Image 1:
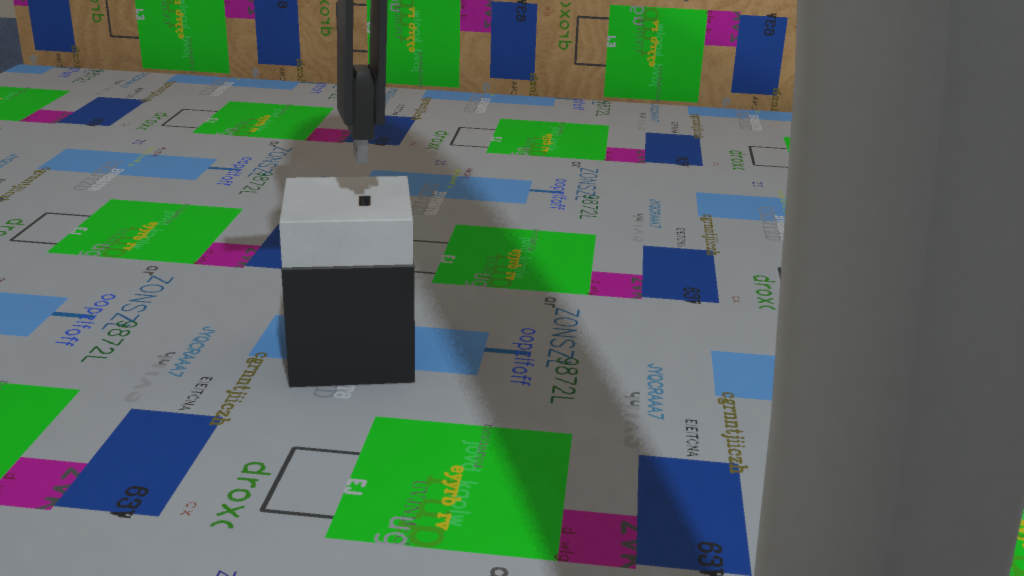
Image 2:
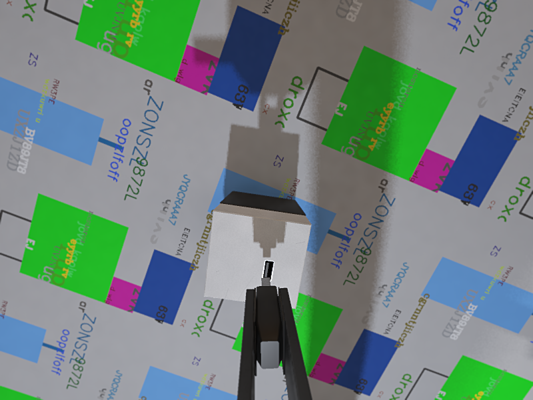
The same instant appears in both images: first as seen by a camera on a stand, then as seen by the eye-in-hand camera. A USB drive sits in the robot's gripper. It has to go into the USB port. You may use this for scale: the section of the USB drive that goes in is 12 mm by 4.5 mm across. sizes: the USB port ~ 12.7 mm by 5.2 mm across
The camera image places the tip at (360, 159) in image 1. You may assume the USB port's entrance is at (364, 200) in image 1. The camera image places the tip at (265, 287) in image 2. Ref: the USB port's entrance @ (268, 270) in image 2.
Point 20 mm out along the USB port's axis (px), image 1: (363, 159)
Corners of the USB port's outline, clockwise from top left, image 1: (358, 195), (370, 195), (370, 205), (359, 206)
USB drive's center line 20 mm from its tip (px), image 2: (267, 313)
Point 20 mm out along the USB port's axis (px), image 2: (268, 288)
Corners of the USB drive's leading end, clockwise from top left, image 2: (261, 277), (269, 277), (270, 298), (261, 298)
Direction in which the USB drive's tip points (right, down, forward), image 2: [-0.03, -0.19, 0.98]
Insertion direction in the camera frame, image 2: [0.01, -0.17, 0.99]
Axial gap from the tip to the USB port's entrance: 20.2 mm
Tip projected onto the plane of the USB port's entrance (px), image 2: (265, 270)
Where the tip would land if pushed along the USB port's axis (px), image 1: (361, 200)
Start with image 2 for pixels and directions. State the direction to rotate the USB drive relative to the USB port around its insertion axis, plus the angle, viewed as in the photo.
clockwise, 9°
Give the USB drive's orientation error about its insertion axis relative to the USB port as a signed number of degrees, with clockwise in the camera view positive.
-9°
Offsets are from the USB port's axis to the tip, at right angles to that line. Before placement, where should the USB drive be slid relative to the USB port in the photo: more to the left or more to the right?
It should be slid more to the right.
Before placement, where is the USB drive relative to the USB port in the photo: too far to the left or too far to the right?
It's too far to the left.
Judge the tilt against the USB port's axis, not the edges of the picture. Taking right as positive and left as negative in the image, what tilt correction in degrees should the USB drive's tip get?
2°
